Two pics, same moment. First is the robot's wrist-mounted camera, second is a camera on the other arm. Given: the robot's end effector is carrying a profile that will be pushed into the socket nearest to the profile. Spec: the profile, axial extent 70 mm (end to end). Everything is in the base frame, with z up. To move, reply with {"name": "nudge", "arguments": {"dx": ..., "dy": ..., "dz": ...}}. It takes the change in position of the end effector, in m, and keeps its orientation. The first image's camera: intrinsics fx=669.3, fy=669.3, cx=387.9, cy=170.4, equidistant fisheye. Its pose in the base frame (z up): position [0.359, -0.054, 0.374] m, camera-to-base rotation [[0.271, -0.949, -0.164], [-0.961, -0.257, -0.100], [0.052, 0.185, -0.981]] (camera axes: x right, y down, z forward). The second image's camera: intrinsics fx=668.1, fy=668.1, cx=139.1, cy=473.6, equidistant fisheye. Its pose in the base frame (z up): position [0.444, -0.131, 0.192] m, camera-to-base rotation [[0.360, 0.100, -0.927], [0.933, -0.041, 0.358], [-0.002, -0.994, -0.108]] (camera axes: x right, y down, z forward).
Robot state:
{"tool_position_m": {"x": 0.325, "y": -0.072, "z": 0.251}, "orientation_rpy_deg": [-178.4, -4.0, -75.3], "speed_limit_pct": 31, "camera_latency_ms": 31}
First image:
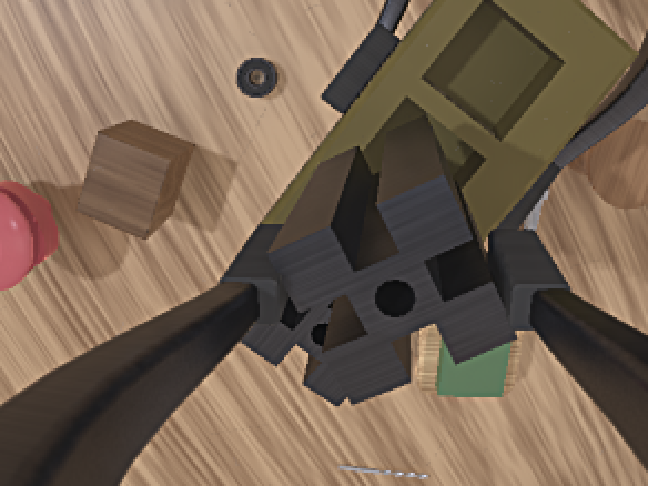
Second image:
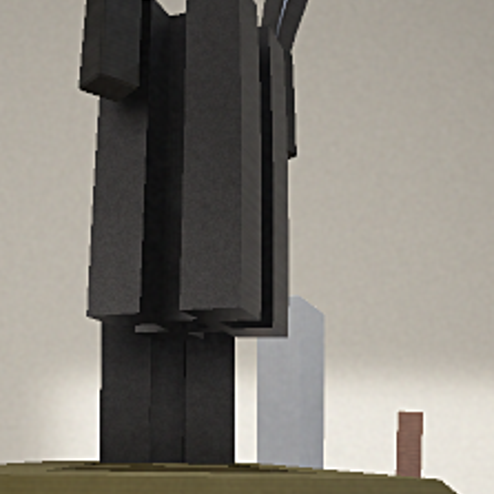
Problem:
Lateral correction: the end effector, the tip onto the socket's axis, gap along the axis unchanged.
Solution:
{"name": "nudge", "arguments": {"dx": 0.001, "dy": -0.005, "dz": 0.000}}
